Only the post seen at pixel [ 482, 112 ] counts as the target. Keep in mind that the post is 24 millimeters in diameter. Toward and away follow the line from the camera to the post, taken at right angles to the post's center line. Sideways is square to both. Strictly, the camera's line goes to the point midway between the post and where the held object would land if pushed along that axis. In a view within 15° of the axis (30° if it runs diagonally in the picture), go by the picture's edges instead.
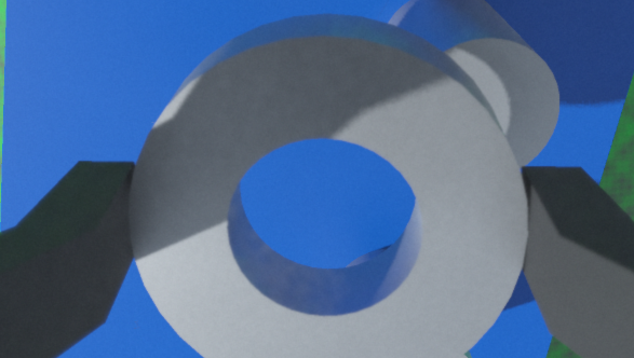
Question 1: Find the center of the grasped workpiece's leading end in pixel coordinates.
[327, 189]
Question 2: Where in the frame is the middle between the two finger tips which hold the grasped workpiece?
[324, 206]
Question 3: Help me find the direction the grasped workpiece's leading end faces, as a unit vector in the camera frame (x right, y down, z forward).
[0.10, -0.32, 0.94]
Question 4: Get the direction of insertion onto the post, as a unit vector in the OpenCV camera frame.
[-0.02, -0.38, 0.92]
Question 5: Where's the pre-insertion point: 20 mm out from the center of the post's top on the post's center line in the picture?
[518, 167]
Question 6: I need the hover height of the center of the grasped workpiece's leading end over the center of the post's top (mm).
11.7
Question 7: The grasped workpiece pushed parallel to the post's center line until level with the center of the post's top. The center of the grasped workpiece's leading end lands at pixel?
[321, 156]
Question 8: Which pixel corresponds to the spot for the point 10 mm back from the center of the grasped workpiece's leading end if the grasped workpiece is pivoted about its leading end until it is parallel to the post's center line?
[333, 223]
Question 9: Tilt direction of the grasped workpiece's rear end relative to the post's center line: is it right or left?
left
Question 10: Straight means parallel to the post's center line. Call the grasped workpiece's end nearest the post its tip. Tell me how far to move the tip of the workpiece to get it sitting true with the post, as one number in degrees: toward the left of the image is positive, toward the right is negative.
5°
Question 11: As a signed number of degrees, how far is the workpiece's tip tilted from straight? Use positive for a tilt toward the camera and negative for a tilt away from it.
-6°
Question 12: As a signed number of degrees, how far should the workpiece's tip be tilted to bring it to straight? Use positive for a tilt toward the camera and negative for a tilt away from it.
+6°
